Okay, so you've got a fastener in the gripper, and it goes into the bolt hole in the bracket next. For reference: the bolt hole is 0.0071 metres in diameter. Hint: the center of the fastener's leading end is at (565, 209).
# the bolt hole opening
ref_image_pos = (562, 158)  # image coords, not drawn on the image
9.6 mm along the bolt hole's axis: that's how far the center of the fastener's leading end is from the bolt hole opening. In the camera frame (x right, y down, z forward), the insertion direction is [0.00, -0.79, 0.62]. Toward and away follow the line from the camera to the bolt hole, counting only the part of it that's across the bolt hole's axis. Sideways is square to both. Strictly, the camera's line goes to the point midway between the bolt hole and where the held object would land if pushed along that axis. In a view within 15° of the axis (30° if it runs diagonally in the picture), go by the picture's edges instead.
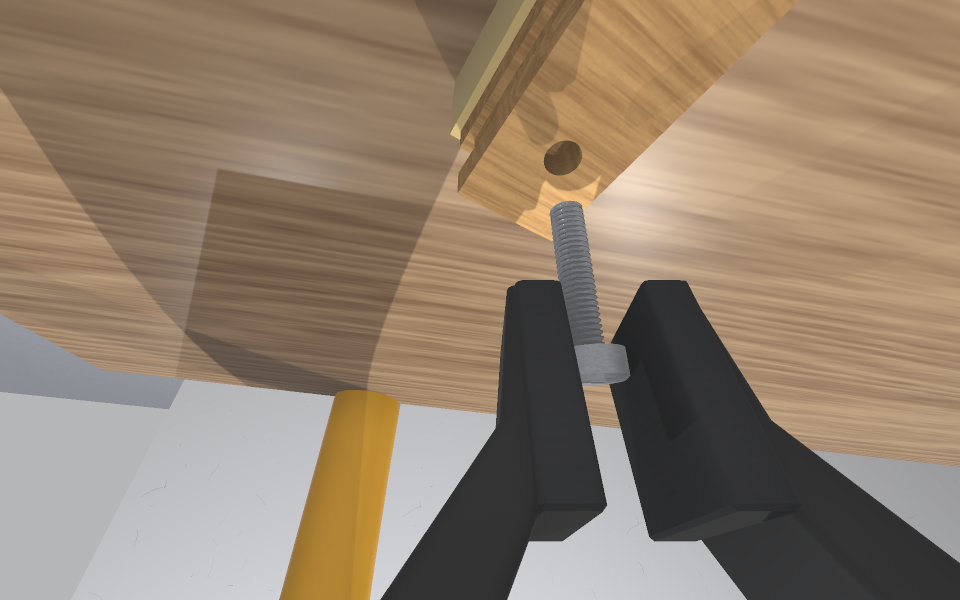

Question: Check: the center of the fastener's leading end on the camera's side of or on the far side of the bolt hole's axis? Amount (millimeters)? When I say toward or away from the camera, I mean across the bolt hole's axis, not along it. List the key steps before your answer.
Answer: Leading end at (565, 209), bolt hole at (562, 158)
Gap along the axis ≈ 9.6 mm
Pushed straight in, it lands at (558, 179)
Its miss has a component of 17.7 px away from the camera
Scale that way ≈ 4.48 px/mm
Offset = 17.7 / 4.48 = 4.0 mm
Answer: far side, 4.0 mm

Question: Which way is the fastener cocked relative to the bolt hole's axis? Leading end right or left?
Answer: right

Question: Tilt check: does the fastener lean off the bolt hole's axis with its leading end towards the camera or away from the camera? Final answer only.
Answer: towards

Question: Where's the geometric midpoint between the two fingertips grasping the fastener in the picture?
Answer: (584, 323)

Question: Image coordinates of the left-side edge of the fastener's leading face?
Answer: (549, 213)

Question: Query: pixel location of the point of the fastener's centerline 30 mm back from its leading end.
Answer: (590, 377)

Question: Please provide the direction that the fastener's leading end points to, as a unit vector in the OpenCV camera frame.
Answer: [-0.04, -0.94, 0.33]
